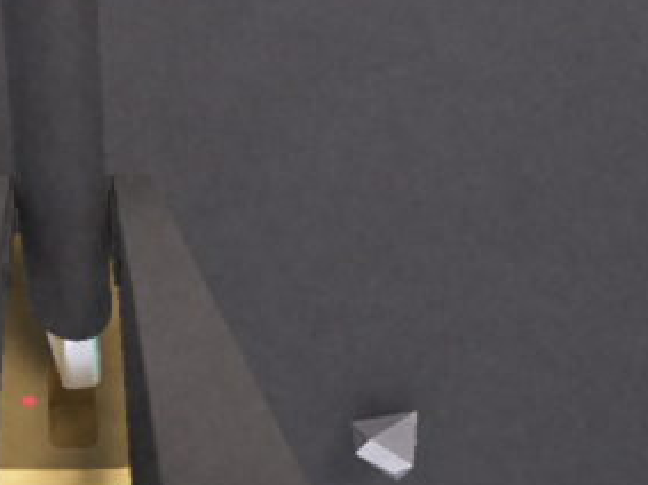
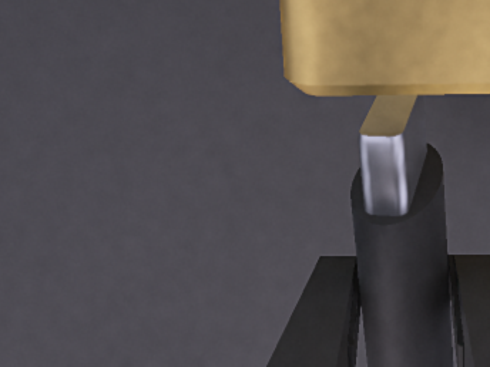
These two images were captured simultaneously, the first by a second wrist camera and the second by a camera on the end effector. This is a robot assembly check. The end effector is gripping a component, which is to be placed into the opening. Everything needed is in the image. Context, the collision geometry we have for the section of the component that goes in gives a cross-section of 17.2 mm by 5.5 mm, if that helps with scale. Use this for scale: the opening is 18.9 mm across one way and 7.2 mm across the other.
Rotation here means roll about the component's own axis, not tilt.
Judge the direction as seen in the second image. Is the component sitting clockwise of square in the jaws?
Yes

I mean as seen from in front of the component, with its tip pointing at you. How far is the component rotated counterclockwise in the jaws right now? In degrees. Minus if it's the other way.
-11

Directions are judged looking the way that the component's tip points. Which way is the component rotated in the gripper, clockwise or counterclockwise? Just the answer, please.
Counterclockwise
